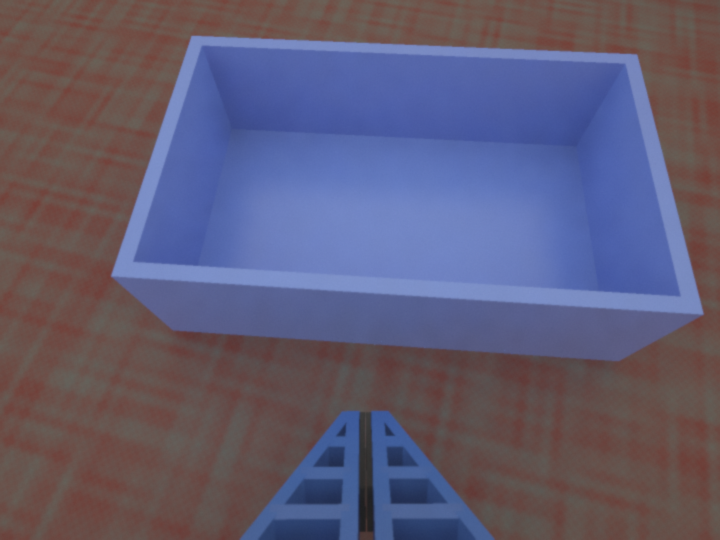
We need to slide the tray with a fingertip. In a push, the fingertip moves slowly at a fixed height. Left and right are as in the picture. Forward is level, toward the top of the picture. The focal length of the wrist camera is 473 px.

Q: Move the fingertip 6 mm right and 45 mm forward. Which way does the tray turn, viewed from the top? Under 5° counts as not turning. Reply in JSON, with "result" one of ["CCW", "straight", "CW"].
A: {"result": "straight"}

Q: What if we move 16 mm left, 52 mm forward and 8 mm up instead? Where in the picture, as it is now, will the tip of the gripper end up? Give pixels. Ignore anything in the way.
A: (310, 239)

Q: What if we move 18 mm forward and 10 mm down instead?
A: (365, 370)

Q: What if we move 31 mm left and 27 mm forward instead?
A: (254, 332)

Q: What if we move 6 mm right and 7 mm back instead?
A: (390, 463)
